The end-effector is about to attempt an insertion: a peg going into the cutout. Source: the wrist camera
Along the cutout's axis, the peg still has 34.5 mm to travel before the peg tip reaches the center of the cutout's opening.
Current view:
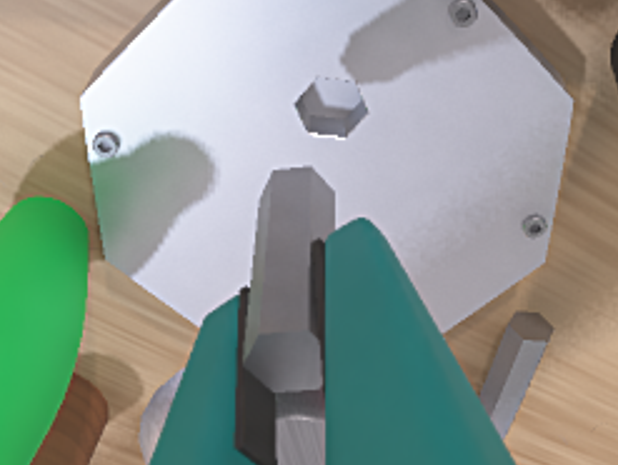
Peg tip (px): [296, 195]
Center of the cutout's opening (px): [331, 108]
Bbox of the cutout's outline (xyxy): [296, 78, 366, 137]
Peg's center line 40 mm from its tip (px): [290, 356]
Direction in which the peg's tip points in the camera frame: [0.01, -0.53, 0.85]
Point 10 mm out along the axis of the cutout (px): [332, 132]
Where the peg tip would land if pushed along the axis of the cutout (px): [300, 103]

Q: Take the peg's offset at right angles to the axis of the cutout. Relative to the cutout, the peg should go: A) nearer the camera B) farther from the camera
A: B

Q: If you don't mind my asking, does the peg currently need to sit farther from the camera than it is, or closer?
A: farther

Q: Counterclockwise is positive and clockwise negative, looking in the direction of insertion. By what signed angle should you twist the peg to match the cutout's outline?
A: -15°

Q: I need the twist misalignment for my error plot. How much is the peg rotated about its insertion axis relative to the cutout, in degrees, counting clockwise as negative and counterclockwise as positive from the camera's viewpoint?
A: 15°

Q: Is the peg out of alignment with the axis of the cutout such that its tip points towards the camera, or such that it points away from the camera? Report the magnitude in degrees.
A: 0°
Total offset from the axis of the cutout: 7 mm
